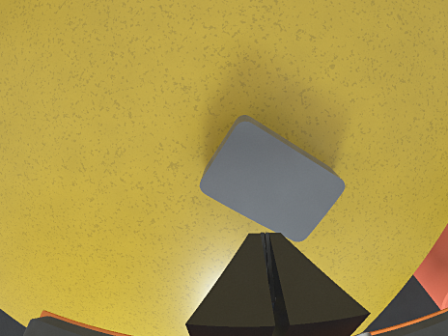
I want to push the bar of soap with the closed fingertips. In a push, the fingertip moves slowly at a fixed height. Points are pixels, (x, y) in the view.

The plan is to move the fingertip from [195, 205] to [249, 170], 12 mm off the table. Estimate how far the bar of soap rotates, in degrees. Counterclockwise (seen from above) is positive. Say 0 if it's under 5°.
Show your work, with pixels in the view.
In the view, it goes mostly right.
The center of mass is at [272, 180].
The push's line passes above the center of mass.
Pushing right, above the center of mass, turns it clockwise.
Answer: -27
